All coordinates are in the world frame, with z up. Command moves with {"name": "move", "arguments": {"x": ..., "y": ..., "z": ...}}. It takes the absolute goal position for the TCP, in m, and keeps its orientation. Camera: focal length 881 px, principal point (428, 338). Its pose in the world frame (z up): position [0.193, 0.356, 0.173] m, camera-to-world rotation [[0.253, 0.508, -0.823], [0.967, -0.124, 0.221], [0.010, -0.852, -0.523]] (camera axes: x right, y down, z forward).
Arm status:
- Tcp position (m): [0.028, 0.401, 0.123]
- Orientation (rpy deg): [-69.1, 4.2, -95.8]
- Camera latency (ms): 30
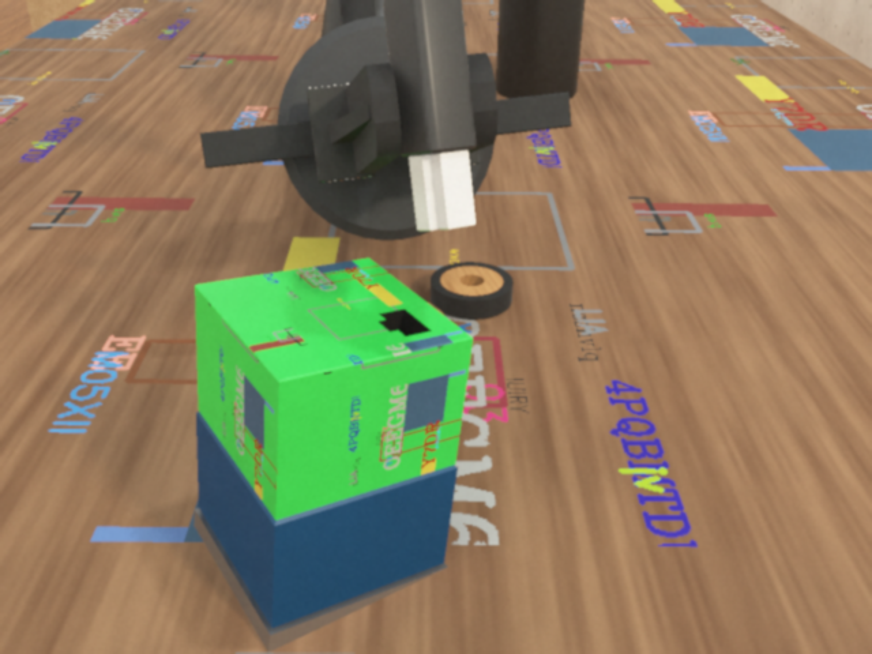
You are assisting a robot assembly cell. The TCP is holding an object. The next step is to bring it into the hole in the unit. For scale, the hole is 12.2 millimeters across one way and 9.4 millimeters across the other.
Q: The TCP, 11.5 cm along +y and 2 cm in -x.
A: {"name": "move", "arguments": {"x": 0.008, "y": 0.516, "z": 0.123}}

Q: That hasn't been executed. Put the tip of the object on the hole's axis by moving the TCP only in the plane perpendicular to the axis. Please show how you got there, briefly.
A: Now at [0.028, 0.401, 0.123]
Move by [-0.013, -0.003, 0.000]
x: 0.028 - 0.013 = 0.015
y: 0.401 - 0.003 = 0.398
z: 0.123 + 0.000 = 0.123
So: {"name": "move", "arguments": {"x": 0.015, "y": 0.398, "z": 0.123}}
